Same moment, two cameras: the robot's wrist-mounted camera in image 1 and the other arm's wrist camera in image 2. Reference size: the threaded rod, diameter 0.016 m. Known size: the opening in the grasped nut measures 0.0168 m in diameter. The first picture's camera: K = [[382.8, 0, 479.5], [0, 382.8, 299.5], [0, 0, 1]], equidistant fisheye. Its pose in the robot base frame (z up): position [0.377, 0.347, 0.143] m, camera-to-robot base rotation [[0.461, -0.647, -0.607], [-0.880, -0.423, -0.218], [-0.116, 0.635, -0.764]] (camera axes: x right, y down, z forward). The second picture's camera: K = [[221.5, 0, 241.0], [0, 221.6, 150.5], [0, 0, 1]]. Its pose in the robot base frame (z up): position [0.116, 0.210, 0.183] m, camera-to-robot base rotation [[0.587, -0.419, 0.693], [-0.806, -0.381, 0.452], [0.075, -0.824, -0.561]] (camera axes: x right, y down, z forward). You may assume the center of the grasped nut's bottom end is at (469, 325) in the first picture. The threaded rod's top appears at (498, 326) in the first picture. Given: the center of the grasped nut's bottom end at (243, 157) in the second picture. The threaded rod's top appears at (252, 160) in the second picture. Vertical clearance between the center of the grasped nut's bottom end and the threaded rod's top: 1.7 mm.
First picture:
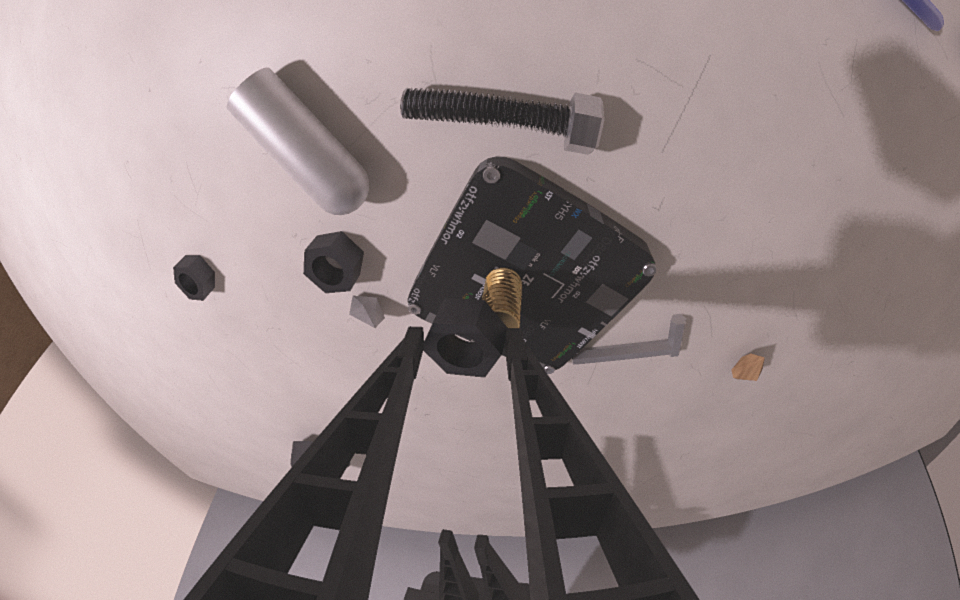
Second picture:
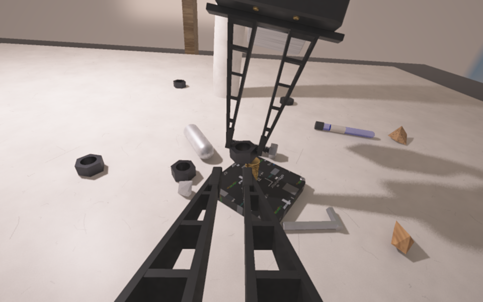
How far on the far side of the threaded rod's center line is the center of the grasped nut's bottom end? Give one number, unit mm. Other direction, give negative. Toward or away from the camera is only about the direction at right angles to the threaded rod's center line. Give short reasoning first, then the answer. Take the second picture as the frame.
The second picture: leading end at (243, 157), threaded rod at (252, 160)
The first picture: leading end at (469, 325), threaded rod at (498, 326)
Let g be the gap along the axis, d the offset away from the second picture's camera, and s the offset to the right in the second picture
s ≈ -10.7 mm
In the second picture it looks 2.0 mm out along the axis: 0.81 g + 0.59 d + 0.02 s = 2.0
In the first picture it looks 1.1 mm out along the axis: 0.69 g - 0.72 d - 0.08 s = 1.1
Solving: g = 1.8 mm, d = 1.3 mm
=> 1.3
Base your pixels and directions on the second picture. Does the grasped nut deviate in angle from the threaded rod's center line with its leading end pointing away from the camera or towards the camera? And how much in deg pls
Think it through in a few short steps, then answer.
If it were straight, the grasped nut would be seen about 54° from end-on
It's seen about 55° from end-on
Its back end leans 55 - 54 = 1° away from the camera, so its leading end points towards the camera
=> towards, 1°
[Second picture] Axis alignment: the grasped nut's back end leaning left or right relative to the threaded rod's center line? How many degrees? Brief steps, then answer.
Leading end at (243, 157)
10 mm back along its center line: (243, 149)
If it were straight, that would be at (244, 149)
The difference has a component of 1.0 px left
At about 0.93 px/mm, that's 1.0 / 0.93 = 1.1 mm
Its back end leans asin(1.1 / 10) = 6° that way, so its leading end points right
=> left, 6°
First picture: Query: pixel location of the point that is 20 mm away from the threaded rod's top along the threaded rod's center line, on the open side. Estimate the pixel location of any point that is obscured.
(493, 366)
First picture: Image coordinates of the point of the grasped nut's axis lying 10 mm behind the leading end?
(462, 344)
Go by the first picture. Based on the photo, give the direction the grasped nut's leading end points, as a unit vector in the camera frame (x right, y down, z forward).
[0.23, -0.62, 0.75]
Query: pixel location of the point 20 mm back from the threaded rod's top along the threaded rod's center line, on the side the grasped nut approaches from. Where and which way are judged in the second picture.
(254, 144)
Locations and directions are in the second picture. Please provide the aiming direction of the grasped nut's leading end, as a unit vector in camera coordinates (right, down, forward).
[0.04, 0.84, 0.54]
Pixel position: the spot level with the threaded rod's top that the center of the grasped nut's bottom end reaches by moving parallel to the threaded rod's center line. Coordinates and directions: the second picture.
(243, 158)
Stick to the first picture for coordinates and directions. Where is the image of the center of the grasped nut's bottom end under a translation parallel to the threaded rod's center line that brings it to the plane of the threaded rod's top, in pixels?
(470, 322)
